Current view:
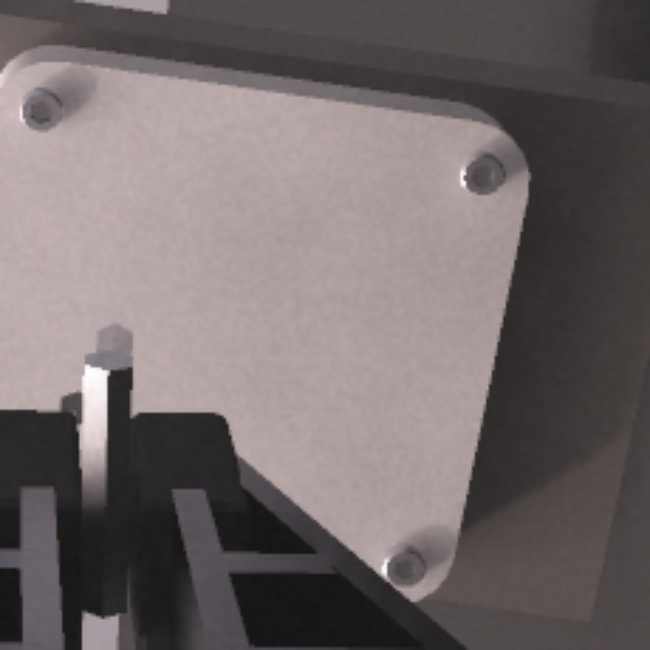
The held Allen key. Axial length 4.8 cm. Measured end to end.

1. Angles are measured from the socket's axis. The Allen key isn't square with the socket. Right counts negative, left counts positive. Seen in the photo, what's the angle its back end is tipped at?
3°

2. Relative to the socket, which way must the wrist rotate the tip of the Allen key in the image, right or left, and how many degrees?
Left, 3 degrees

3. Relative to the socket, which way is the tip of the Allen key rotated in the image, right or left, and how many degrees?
Right, 3 degrees

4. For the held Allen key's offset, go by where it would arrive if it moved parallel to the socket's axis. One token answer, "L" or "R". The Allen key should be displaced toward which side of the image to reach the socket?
L

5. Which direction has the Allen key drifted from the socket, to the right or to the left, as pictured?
It has drifted to the right.

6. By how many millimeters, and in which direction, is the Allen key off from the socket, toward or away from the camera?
18.2 mm toward the camera

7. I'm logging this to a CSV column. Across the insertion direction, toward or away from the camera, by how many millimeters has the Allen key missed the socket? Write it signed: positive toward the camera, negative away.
18.2

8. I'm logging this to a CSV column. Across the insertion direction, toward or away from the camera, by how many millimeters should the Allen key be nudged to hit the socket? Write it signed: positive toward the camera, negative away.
-18.2
